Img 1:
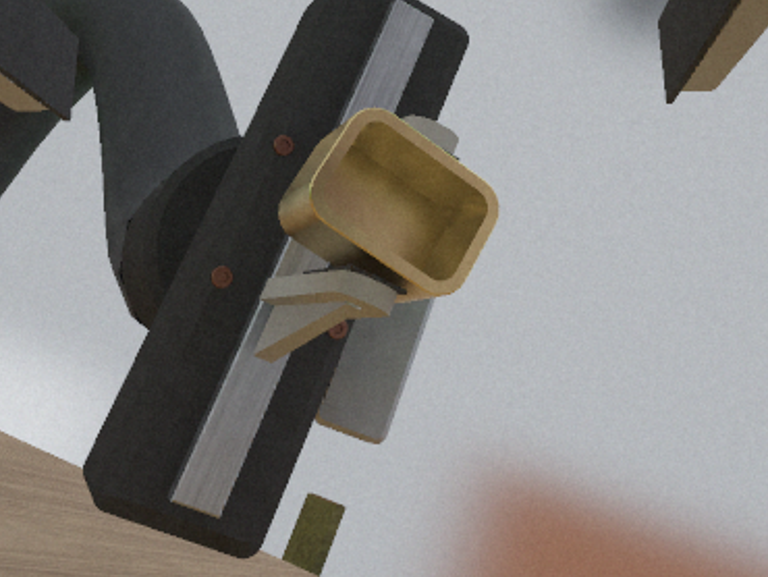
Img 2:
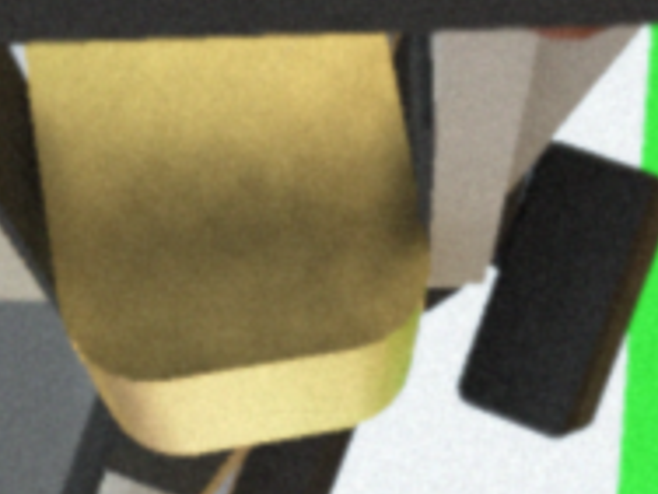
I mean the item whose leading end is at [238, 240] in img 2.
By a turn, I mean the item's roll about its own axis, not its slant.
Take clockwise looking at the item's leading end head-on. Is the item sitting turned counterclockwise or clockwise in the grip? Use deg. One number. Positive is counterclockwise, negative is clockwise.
-8.9

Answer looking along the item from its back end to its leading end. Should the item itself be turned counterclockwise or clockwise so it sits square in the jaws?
clockwise

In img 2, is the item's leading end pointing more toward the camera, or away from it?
away

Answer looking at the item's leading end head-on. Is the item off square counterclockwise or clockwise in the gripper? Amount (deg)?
clockwise, 8.9°

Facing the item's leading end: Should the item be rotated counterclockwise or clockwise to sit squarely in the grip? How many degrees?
counterclockwise, 8.9°
